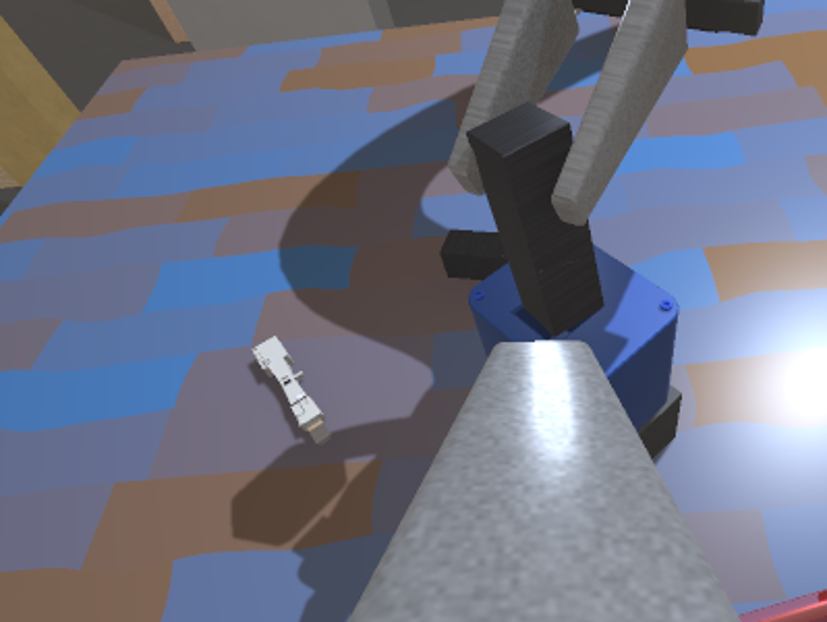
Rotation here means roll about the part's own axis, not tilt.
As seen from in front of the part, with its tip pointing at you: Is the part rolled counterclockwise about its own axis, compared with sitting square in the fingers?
Yes

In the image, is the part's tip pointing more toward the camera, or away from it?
Away

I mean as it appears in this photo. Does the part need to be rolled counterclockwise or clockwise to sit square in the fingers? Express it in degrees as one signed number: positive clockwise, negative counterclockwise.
-27
